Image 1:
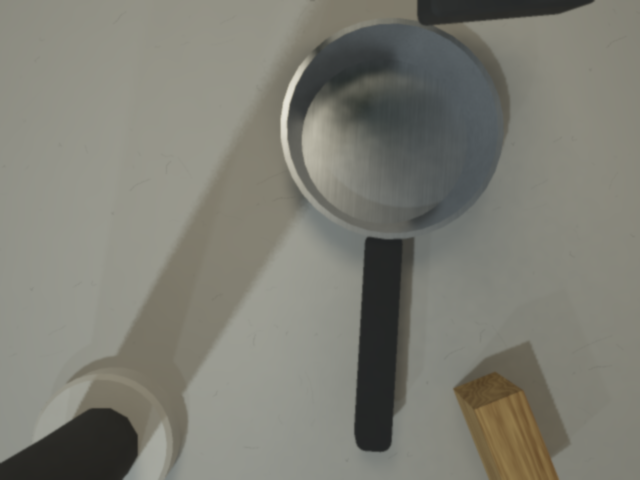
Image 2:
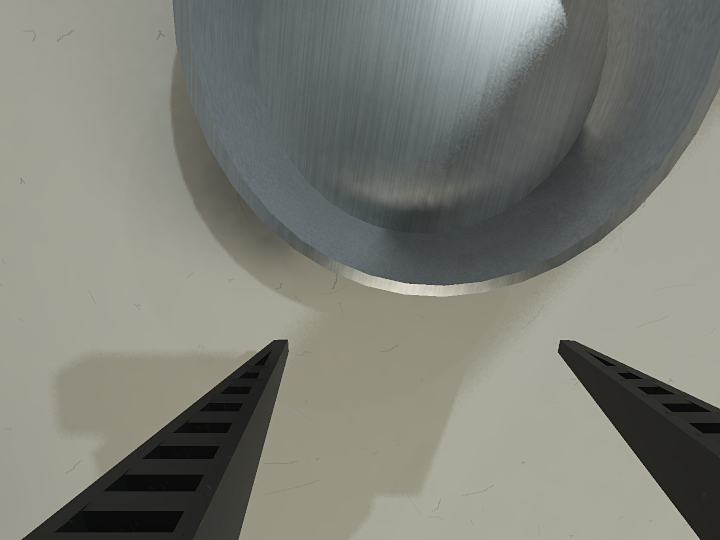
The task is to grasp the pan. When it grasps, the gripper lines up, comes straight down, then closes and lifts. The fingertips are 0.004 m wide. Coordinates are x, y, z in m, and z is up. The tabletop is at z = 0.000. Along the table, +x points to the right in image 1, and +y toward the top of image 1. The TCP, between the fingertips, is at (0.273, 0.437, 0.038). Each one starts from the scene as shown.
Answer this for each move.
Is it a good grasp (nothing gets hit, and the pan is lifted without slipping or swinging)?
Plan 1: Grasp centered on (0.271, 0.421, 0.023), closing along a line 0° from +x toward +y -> No
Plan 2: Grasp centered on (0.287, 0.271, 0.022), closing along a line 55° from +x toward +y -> No
